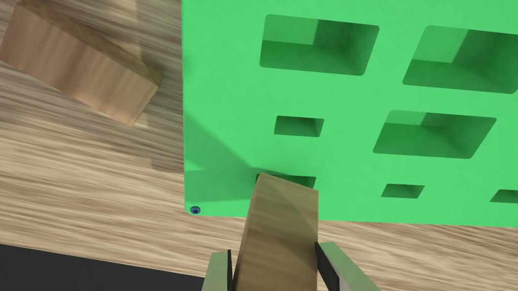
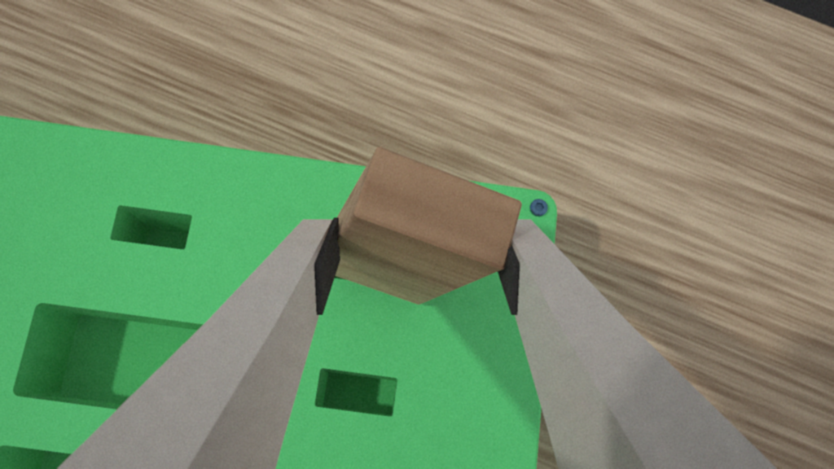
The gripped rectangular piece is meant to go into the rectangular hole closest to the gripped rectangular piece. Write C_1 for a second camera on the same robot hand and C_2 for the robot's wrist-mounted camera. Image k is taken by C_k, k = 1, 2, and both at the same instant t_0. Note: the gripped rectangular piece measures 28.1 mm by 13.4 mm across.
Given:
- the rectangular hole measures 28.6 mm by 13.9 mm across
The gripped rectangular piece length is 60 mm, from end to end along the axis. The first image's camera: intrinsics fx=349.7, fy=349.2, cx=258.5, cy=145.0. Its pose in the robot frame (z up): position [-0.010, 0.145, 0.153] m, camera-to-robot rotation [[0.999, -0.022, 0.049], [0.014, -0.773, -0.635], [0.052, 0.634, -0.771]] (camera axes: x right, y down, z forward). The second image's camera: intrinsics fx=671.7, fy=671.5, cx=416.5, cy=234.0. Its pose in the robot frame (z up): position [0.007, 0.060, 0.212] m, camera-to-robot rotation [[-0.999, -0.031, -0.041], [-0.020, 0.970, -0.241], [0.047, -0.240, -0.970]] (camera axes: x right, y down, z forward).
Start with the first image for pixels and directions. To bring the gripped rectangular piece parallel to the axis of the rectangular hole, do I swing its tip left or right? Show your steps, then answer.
Tip at (285, 190)
30 mm back along its center line: (278, 243)
If it were straight, that would be at (293, 245)
The difference has a component of 14.4 px left
At about 2.52 px/mm, that's 14.4 / 2.52 = 5.7 mm
Its back end leans asin(5.7 / 30) = 11° that way, so its tip points right
Final answer: left
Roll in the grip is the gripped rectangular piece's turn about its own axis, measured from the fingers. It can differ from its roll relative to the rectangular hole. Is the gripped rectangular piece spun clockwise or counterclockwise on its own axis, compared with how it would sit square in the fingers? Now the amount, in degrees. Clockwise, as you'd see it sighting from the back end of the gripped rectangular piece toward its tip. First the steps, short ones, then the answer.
Across its tip, its midline runs from (257, 181) to (312, 199)
Square in the fingers, that would run from (256, 187) to (314, 193)
So it's rolled about 17° clockwise
Final answer: clockwise, 17 degrees
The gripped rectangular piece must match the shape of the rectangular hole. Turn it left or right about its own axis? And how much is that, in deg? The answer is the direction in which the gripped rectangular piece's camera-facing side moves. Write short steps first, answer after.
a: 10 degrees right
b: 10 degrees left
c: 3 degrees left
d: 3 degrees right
Across its tip, its midline runs from (257, 181) to (312, 199)
Matched to the rectangular hole, that would run from (256, 184) to (314, 195)
So it's rolled about 10° right
Final answer: b
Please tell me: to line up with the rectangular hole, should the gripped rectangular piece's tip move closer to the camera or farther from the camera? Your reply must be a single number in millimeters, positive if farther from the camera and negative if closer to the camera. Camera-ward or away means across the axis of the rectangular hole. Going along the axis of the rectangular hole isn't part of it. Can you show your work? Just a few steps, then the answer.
Tip at (285, 190), rectangular hole at (284, 185)
Gap along the axis ≈ 5.5 mm
Pushed straight in, it lands at (284, 181)
Its miss has a component of 3.9 px closer to the camera
Scale that way ≈ 1.45 px/mm
Offset = 3.9 / 1.45 = 2.7 mm
Final answer: 2.7
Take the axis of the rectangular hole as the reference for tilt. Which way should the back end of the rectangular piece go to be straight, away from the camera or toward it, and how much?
Away from the camera, 3 degrees.
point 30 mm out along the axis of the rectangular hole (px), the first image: (292, 237)
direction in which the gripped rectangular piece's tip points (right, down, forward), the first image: [0.15, -0.61, 0.78]
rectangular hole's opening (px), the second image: (376, 257)
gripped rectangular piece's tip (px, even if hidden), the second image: (377, 263)
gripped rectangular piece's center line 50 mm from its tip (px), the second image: (427, 220)
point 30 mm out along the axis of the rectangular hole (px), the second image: (374, 230)
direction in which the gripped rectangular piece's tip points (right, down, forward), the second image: [-0.24, 0.20, 0.95]
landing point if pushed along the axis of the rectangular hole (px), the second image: (377, 267)
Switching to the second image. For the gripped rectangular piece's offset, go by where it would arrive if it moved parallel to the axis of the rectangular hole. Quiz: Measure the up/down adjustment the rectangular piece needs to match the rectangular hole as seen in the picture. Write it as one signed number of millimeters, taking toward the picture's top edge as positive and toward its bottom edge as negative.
+2.6 mm
